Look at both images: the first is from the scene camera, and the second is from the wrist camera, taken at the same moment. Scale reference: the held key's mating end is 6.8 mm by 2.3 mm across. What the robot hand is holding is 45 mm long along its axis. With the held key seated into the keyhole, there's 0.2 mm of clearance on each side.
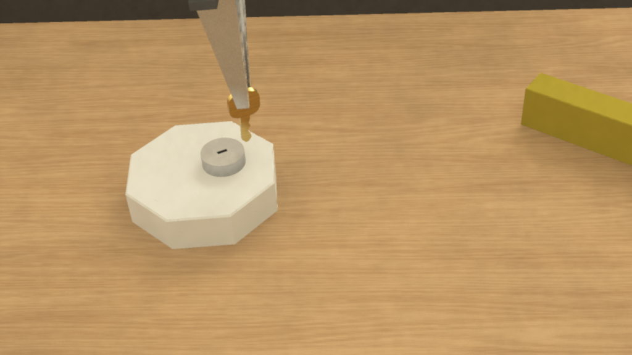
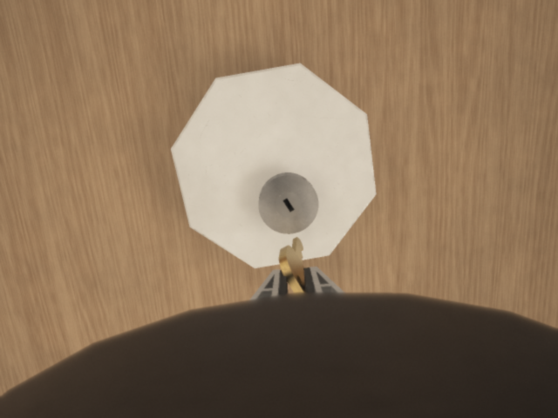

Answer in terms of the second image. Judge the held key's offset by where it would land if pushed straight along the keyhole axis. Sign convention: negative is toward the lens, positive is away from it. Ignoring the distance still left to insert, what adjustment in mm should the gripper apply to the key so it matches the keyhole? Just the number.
-17

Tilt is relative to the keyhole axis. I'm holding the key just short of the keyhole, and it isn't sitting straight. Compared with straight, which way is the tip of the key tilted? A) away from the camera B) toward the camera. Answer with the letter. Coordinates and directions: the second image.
B

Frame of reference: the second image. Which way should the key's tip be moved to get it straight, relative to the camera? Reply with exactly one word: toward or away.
away

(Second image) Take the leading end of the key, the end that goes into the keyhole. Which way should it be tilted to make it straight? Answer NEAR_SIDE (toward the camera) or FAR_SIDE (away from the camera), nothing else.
FAR_SIDE

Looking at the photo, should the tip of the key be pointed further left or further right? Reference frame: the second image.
It should be pointed further left.

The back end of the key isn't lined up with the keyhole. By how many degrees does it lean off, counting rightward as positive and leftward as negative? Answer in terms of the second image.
-6°

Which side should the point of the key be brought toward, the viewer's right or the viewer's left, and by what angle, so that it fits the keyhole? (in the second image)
The viewer's left, 6°

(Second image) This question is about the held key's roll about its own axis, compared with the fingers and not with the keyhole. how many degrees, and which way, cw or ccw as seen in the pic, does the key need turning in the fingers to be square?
25° cw

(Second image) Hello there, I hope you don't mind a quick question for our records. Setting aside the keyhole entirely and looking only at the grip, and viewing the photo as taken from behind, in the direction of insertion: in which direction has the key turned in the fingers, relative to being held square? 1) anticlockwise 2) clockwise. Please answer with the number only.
1

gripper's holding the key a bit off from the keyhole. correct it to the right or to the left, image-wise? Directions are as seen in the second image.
to the left
